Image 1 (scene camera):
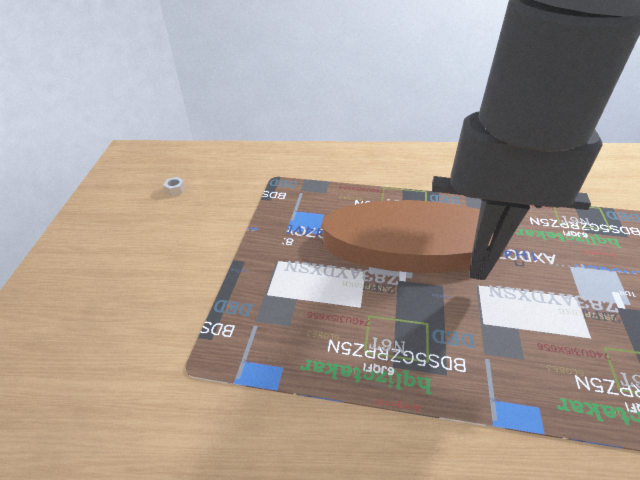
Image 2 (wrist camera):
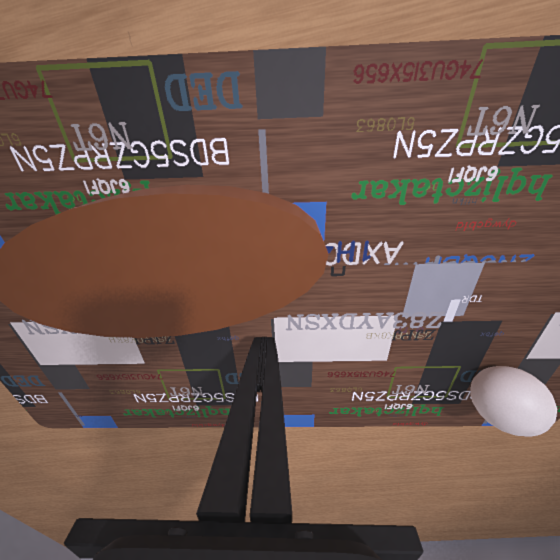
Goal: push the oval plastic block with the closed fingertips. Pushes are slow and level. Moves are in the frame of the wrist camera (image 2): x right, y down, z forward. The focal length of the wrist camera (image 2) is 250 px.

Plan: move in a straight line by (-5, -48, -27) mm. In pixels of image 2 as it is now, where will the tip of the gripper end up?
(250, 257)

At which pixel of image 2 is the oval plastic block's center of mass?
(162, 267)

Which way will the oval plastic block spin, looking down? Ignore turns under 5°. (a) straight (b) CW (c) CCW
c
